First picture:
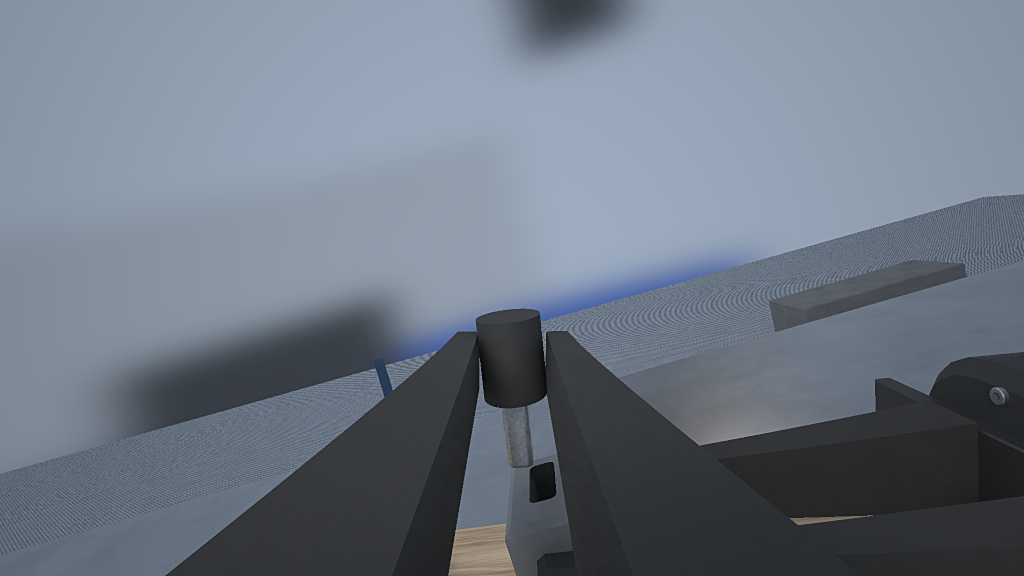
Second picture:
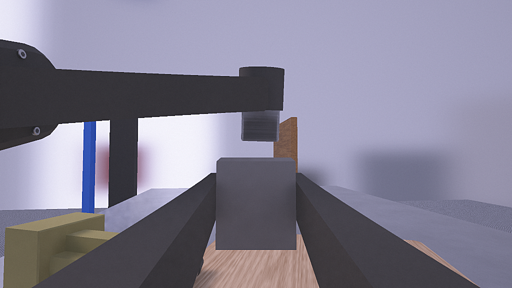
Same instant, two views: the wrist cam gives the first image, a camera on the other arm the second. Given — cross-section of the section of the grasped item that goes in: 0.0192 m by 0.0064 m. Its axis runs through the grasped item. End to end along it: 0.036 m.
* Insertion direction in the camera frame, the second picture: [0.00, 1.00, -0.07]
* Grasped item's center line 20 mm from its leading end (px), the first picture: (514, 377)
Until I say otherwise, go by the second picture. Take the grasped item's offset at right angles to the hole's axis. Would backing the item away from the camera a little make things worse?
Yes
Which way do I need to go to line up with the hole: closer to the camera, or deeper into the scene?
Closer to the camera.
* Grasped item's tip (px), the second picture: (259, 140)
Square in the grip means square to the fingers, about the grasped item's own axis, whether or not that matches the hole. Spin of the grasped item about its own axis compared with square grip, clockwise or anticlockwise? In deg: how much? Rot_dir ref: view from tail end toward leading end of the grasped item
3.3° clockwise
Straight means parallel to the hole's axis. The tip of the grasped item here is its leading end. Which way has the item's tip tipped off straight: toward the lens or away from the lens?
Away from the lens, by 11.1°.
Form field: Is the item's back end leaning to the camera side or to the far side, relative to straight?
The back end leans 11.1° to the camera side.
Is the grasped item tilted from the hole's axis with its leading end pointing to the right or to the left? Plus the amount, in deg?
1.6° left
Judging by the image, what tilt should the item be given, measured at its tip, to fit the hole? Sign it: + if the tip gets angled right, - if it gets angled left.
1.6°
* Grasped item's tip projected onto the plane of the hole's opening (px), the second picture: (259, 158)
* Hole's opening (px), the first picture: (542, 481)
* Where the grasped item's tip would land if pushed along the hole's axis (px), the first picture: (532, 483)
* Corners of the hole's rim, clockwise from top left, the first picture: (529, 467), (553, 460), (556, 497), (529, 504)
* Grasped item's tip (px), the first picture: (522, 452)
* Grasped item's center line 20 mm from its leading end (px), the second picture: (260, 101)
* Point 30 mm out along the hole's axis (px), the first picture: (508, 373)
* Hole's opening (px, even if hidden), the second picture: (260, 158)
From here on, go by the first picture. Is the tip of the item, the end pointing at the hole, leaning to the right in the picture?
No
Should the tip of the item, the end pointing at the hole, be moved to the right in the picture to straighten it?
Yes
